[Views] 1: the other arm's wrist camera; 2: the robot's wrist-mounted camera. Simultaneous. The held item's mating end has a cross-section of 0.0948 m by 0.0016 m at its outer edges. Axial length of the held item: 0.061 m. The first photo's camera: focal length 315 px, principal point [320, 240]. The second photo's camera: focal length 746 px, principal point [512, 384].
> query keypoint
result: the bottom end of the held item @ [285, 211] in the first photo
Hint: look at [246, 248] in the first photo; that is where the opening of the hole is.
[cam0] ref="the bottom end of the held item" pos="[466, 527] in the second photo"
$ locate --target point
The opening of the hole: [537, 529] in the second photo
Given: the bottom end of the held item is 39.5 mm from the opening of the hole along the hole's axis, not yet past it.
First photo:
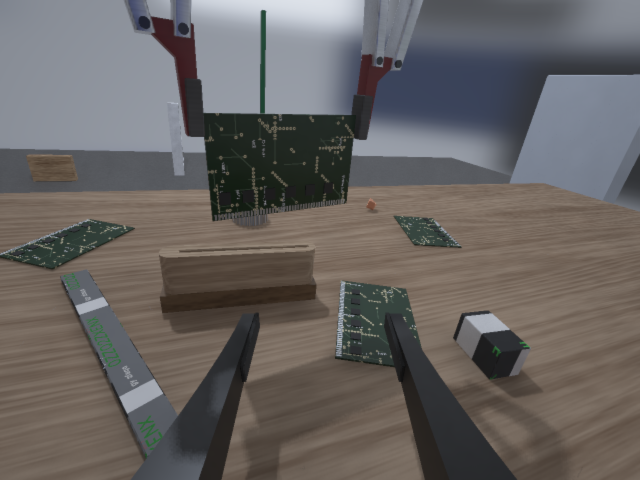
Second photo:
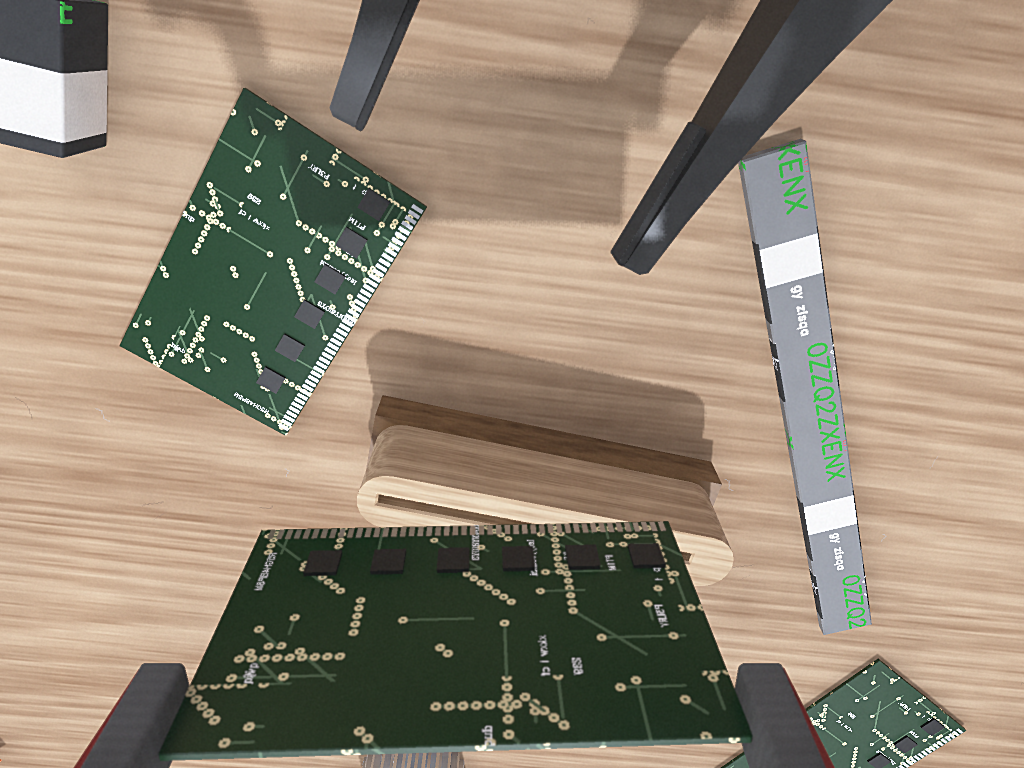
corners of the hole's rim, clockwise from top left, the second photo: [382, 496], [688, 554], [685, 561], [380, 504]

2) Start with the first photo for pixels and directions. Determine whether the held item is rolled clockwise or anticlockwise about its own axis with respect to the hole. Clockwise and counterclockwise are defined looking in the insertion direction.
anticlockwise

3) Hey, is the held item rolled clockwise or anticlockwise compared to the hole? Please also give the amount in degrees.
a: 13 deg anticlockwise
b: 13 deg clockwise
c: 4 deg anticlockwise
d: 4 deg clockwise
a

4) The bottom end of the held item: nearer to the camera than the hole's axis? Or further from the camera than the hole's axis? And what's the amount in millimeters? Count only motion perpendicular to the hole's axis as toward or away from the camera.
22 mm nearer
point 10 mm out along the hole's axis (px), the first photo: [246, 236]
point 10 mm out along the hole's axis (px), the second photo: [538, 550]

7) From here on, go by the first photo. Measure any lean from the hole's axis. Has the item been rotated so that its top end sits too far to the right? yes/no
no

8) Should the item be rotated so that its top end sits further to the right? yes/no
yes
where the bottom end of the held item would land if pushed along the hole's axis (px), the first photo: [283, 262]
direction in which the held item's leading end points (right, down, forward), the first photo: [-0.07, 0.89, 0.46]
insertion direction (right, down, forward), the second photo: [0.00, -0.42, 0.91]
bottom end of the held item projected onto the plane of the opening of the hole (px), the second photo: [474, 444]

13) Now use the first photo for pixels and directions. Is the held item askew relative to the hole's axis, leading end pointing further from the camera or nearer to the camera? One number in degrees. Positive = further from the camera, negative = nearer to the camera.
2
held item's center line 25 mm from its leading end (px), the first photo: [286, 174]

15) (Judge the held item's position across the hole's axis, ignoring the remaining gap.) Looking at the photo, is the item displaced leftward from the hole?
No

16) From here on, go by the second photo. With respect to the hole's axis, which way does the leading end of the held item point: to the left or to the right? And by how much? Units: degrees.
2 deg left

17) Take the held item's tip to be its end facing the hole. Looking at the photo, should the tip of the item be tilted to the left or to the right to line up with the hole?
To the right.
